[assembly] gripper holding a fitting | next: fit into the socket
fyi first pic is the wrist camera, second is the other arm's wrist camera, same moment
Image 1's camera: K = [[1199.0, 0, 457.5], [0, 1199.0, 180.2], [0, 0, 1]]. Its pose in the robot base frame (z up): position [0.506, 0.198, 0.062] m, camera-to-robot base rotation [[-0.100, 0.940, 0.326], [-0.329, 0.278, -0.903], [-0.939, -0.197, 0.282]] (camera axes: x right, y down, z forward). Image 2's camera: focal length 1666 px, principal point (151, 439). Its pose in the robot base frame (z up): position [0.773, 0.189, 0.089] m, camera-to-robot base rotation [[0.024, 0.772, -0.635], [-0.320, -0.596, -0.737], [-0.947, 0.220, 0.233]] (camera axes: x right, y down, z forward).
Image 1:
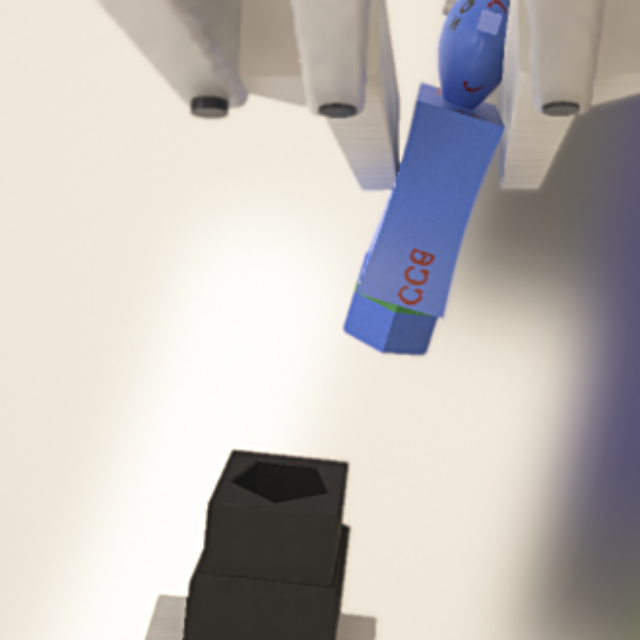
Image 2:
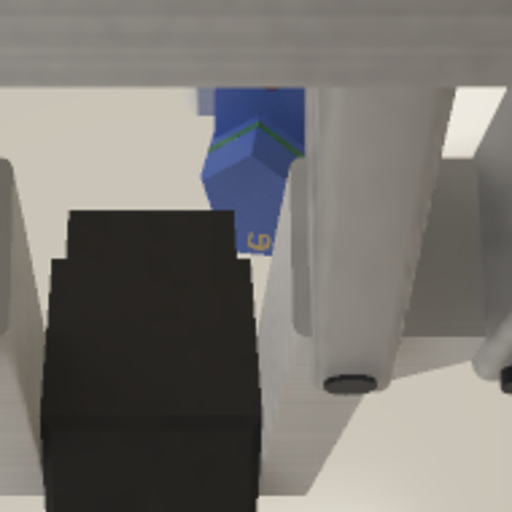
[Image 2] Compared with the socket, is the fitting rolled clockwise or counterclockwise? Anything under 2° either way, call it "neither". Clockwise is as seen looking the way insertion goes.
neither

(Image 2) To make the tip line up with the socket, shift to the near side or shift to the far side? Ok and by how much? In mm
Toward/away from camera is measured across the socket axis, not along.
Near side, 5 mm

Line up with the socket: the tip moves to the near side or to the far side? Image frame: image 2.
Near side

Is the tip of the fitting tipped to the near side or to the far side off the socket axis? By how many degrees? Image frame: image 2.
Near side, 1°

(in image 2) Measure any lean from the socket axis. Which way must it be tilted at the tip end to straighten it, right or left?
right

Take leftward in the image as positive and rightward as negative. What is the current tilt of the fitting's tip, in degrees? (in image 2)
10°
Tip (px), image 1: (384, 340)
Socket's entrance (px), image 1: (282, 479)
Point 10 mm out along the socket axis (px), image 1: (288, 422)
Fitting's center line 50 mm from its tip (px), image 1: (475, 50)
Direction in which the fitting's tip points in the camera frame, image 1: [-0.30, 0.94, 0.15]
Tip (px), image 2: (248, 198)
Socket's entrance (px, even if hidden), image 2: (151, 278)
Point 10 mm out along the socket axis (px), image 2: (151, 234)
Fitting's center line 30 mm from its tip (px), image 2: (275, 96)
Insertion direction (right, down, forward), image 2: [0.00, 0.66, -0.75]
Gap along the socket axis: 25 mm
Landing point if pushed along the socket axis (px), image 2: (257, 302)
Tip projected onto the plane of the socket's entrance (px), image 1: (367, 479)
